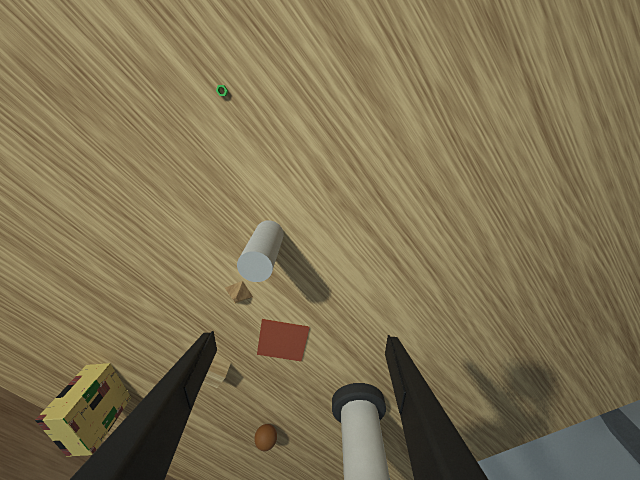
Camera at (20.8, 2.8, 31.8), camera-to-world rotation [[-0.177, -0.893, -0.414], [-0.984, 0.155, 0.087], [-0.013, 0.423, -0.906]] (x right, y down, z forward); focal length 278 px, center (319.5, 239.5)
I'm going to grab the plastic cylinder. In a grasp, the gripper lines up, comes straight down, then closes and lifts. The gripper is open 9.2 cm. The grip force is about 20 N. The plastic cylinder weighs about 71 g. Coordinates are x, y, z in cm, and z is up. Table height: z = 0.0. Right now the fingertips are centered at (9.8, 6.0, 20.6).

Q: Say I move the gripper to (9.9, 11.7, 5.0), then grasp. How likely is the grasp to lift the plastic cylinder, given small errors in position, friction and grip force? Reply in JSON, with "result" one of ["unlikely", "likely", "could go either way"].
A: {"result": "could go either way"}
